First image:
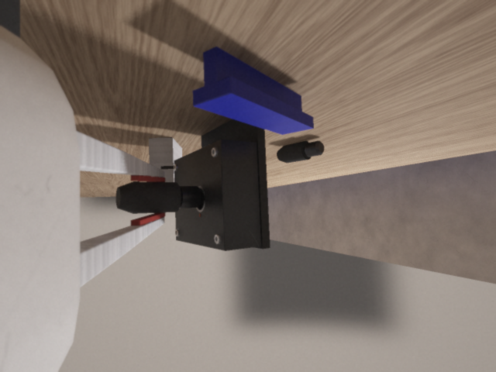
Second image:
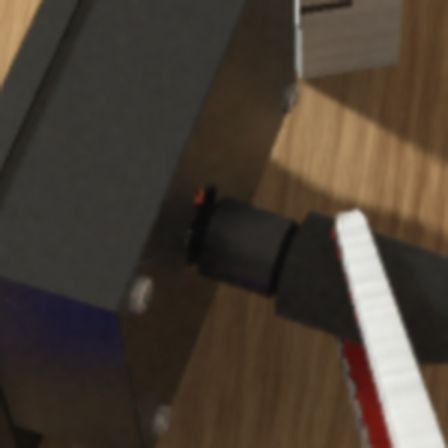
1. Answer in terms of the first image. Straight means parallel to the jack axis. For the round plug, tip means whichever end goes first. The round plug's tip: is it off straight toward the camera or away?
Away, by 2°.
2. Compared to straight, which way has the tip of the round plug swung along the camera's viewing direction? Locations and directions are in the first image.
Away from the camera
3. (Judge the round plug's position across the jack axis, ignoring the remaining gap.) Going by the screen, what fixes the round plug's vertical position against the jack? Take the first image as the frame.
Bring it lower
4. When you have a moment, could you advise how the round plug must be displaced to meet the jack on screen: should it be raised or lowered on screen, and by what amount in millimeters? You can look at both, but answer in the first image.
Lowered, 1.2 mm
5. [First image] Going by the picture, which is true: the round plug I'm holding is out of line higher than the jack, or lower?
higher
